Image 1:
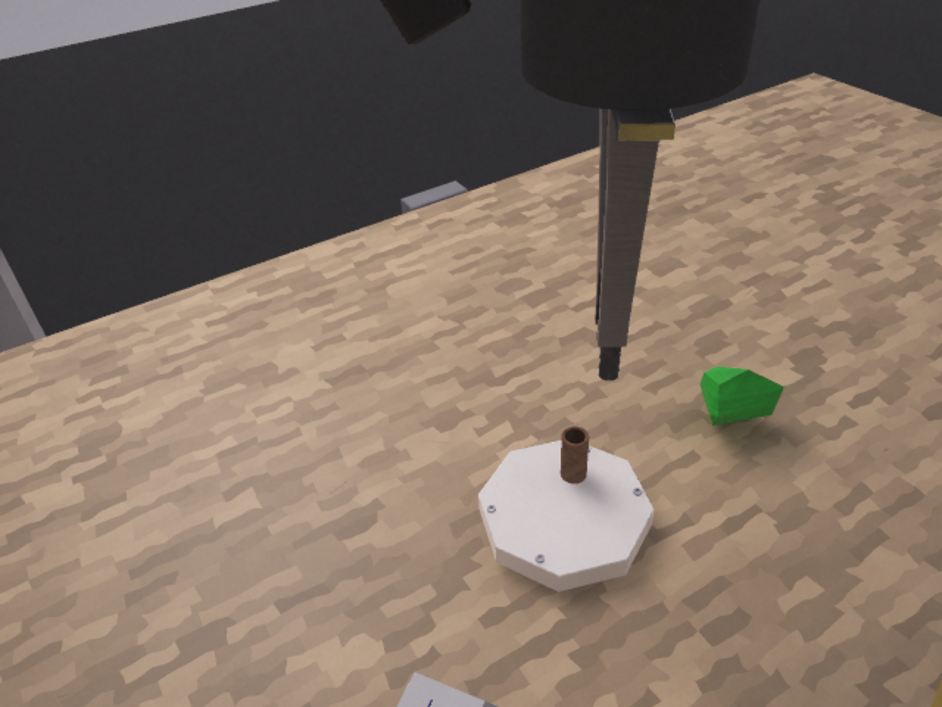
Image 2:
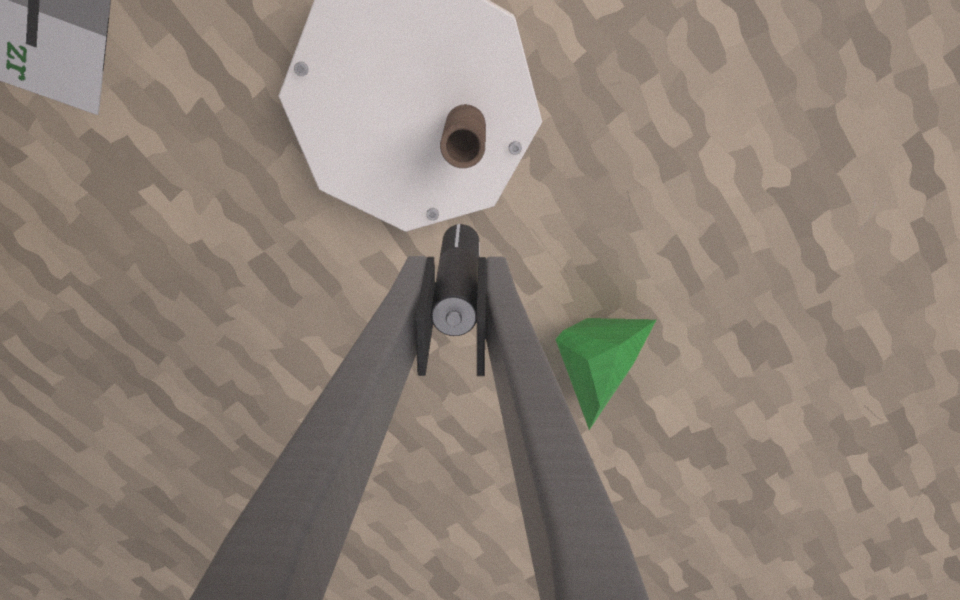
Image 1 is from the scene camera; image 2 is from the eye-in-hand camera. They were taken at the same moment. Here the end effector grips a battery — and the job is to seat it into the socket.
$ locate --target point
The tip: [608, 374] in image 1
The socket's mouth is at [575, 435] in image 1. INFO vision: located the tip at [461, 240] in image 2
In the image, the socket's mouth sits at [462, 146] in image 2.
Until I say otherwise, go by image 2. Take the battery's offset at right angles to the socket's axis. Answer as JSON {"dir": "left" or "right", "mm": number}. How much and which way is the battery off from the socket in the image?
{"dir": "right", "mm": 2.6}

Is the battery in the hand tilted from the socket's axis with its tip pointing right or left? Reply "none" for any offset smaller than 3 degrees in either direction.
none

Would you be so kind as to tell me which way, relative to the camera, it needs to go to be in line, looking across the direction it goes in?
Toward the camera

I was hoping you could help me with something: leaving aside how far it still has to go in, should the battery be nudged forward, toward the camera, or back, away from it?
forward

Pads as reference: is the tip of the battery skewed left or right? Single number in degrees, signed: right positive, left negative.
0
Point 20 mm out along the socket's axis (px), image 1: [576, 409]
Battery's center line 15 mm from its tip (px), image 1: [610, 352]
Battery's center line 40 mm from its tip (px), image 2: [454, 308]
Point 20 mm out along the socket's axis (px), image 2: [460, 163]
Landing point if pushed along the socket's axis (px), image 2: [465, 191]
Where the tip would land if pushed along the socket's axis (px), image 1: [603, 434]
